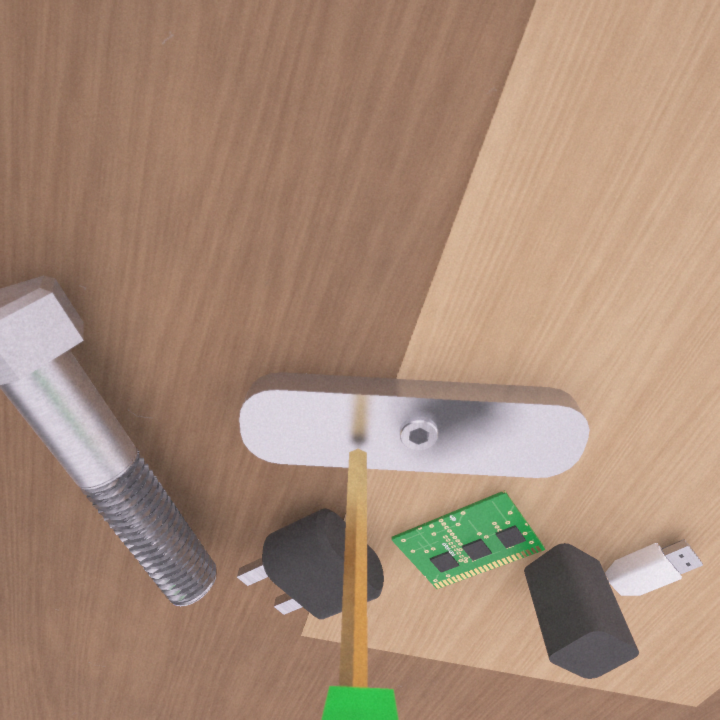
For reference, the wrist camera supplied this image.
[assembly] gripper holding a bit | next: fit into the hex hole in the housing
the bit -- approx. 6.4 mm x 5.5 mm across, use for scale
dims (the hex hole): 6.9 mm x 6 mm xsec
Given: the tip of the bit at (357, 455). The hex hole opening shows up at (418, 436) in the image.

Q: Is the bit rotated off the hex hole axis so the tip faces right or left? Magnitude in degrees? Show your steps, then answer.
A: Tip at (357, 455)
50 mm back along its center line: (354, 604)
If it were straight, that would be at (350, 605)
The difference has a component of 4.0 px right
At about 4.42 px/mm, that's 4.0 / 4.42 = 0.9 mm
Its rear end leans asin(0.9 / 50) = 1° that way, so its tip points left
So: Left, 1 degree
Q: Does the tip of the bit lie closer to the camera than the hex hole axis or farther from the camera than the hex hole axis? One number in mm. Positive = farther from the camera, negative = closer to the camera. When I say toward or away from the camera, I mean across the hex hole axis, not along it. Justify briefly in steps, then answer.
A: Tip at (357, 455), hex hole at (418, 436)
Gap along the axis ≈ 1.4 mm
Pushed straight in, it lands at (358, 452)
Its miss has a component of 14.8 px farther from the camera
Scale that way ≈ 2.49 px/mm
Offset = 14.8 / 2.49 = 5.9 mm
So: +5.9
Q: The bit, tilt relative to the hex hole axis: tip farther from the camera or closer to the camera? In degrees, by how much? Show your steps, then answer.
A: If it were straight, the bit would be seen about 42° from end-on
It's seen about 41° from end-on
Its rear end leans 42 - 41 = 1° closer to the camera, so its tip points farther from the camera
So: Farther, 1 degree
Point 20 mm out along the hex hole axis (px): (424, 484)
